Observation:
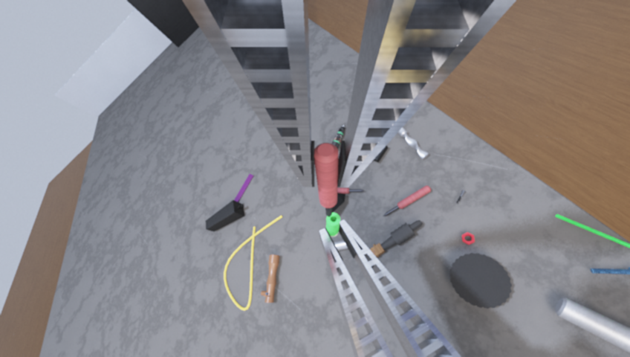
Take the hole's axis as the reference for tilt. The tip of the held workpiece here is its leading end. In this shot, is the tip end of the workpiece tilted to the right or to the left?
It's tilted to the right.
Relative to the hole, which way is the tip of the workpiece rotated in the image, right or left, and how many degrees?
Right, 2 degrees
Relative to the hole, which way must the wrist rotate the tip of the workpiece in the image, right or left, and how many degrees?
Left, 2 degrees
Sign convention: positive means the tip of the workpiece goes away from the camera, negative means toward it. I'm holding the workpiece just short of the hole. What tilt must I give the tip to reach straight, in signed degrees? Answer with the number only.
-6
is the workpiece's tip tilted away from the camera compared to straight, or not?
yes
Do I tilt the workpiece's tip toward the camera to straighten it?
Yes.
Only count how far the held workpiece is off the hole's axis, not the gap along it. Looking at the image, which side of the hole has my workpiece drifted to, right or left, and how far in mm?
Left, 3 mm
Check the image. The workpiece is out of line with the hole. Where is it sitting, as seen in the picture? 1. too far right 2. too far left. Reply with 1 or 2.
2
